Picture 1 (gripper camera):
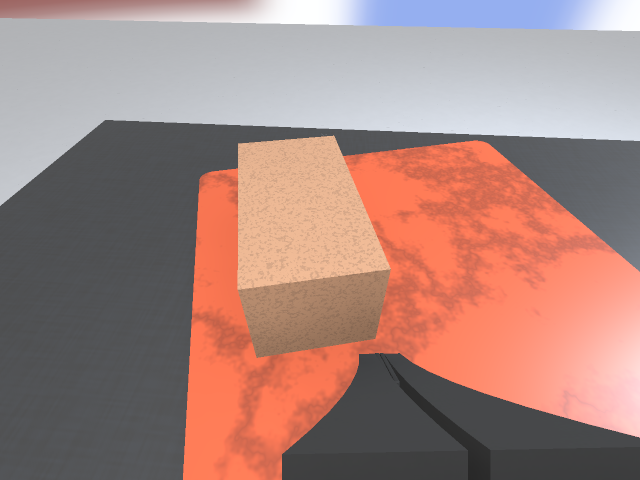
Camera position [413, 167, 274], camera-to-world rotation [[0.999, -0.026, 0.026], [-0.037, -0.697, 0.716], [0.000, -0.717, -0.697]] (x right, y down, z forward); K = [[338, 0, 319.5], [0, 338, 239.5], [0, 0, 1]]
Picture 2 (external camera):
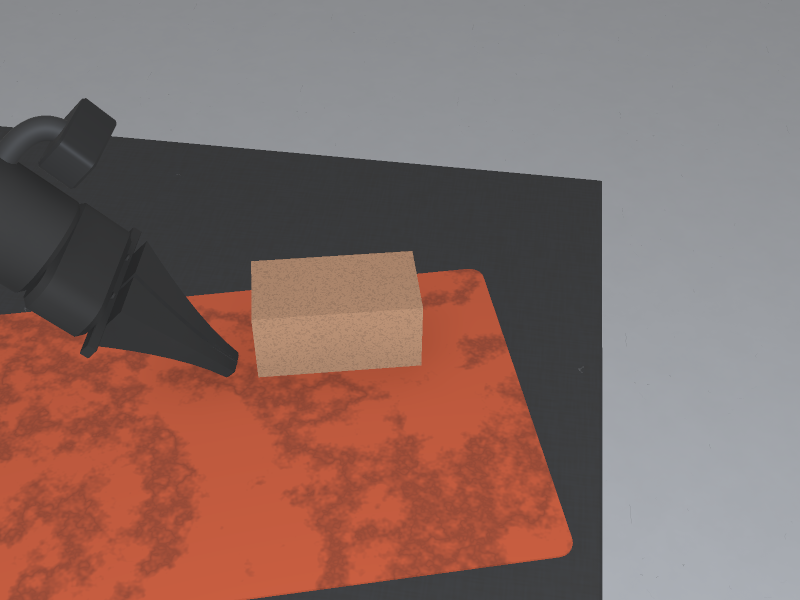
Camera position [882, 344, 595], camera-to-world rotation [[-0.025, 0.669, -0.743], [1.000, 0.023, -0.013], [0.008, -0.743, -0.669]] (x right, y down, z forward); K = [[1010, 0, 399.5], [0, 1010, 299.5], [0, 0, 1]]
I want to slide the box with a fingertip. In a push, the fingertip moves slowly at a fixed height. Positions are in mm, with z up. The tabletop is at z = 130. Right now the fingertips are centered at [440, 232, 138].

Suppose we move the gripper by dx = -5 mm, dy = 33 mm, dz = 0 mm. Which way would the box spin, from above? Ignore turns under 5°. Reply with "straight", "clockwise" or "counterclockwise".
counterclockwise

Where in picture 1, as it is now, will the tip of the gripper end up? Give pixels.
[357, 296]

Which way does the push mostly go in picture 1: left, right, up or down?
up

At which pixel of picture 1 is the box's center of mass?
[300, 232]

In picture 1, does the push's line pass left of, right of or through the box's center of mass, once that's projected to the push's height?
Right of it
